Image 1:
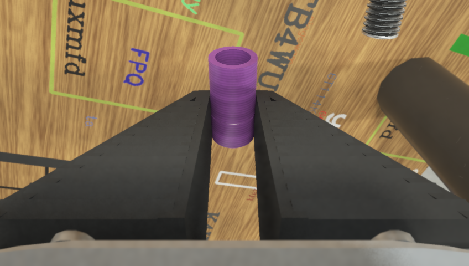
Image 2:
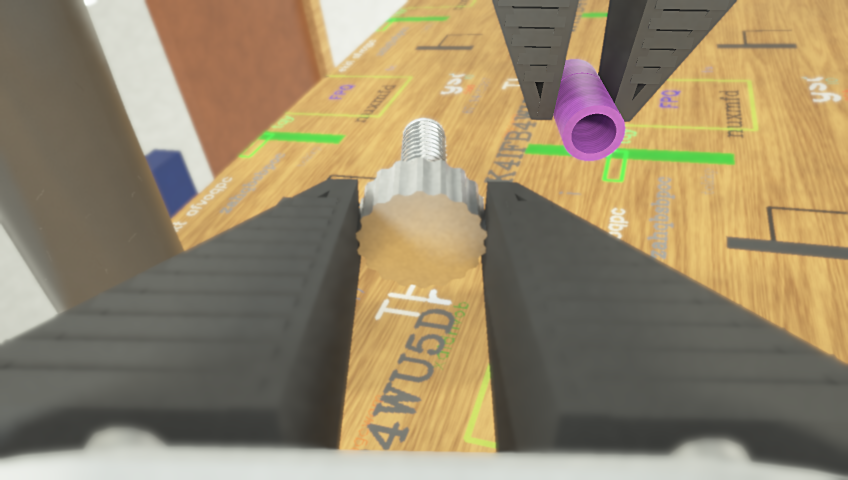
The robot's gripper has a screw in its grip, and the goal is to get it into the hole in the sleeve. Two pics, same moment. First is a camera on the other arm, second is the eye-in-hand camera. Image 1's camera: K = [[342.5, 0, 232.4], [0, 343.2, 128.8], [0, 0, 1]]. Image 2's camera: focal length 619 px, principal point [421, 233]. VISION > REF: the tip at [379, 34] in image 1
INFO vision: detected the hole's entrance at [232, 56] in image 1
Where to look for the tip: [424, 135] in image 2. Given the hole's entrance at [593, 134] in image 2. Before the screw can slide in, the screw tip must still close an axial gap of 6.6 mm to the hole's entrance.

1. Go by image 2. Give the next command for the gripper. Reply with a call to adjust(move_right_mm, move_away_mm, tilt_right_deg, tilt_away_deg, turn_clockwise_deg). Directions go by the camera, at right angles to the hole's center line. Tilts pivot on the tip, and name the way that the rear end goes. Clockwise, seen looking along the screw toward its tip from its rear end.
adjust(30.3, 11.8, 2, -5, 0)
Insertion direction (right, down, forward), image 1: [0.00, 0.79, 0.61]
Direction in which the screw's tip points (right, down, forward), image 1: [0.00, 0.84, 0.54]
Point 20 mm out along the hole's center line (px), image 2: [619, 190]
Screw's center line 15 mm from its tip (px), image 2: [422, 186]
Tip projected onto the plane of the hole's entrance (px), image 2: [424, 119]
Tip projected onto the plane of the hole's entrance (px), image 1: [371, 61]
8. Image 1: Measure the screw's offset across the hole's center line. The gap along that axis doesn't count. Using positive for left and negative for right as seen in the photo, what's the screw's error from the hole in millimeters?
-32 mm
